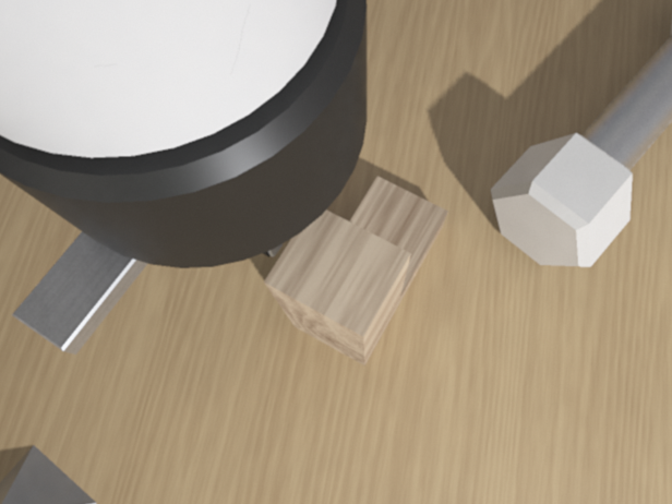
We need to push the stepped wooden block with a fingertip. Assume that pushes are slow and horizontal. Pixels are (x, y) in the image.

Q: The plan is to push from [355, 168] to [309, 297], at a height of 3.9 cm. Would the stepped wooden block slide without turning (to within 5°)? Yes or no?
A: No
